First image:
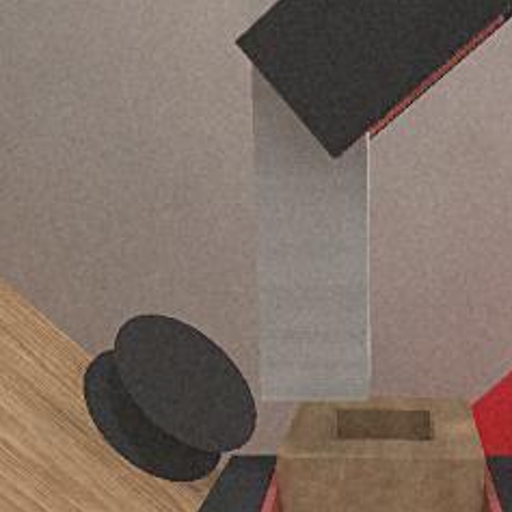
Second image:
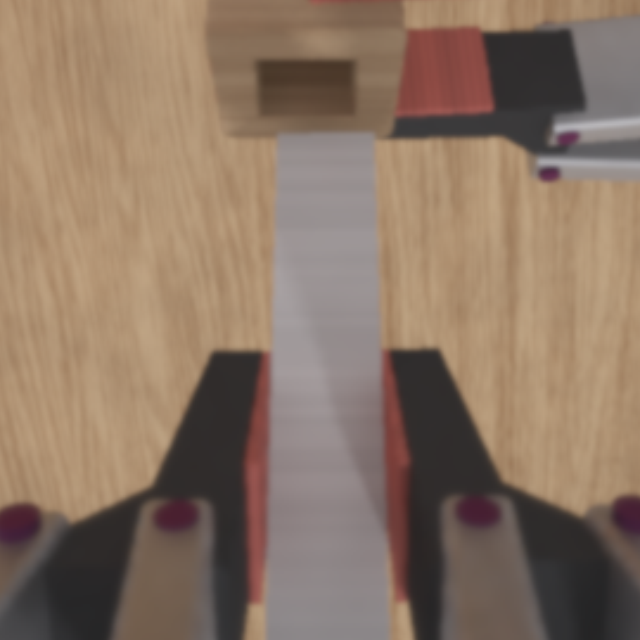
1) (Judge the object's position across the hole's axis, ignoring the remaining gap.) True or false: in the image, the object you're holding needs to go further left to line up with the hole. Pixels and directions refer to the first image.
False

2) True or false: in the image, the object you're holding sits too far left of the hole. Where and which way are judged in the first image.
True

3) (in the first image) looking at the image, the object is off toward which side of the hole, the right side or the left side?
the left side

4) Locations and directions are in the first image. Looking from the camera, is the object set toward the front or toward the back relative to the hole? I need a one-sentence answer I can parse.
It is set toward the front.

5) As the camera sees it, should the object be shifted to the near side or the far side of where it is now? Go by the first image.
the far side
